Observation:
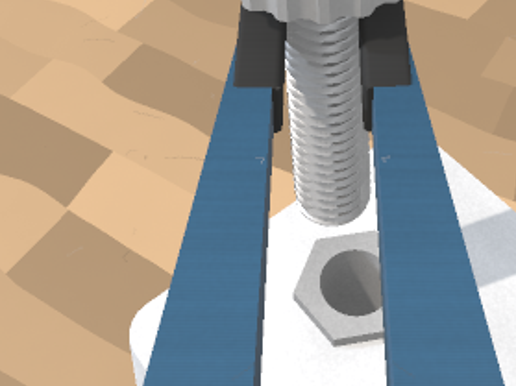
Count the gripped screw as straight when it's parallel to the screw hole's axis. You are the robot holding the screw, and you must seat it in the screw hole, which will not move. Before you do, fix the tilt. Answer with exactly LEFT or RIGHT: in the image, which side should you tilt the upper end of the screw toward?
RIGHT
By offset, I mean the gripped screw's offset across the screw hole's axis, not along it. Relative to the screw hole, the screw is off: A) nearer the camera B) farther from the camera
A
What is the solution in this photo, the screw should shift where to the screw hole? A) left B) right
B
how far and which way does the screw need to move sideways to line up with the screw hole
5.2 mm right
